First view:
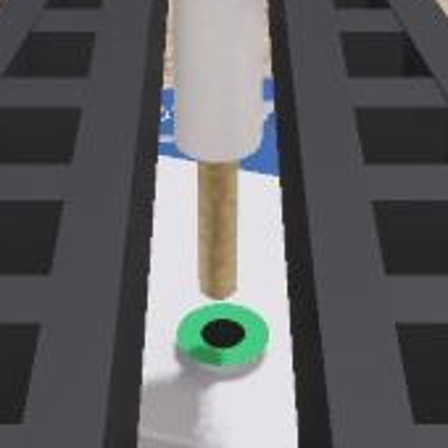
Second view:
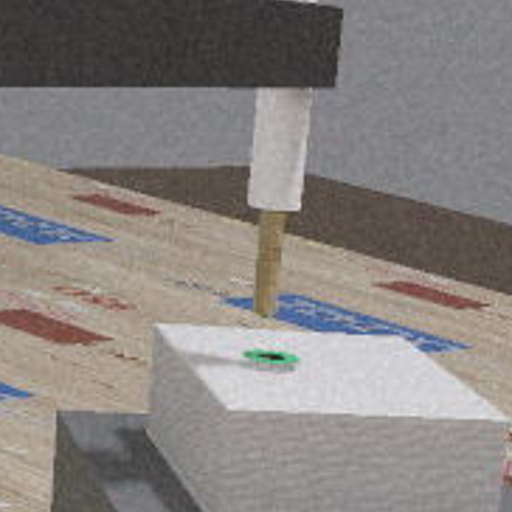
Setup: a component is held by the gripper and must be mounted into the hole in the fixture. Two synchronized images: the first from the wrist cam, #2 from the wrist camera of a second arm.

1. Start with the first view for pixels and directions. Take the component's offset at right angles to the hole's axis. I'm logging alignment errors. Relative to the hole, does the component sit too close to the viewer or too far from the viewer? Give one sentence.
It sits too close to the viewer.
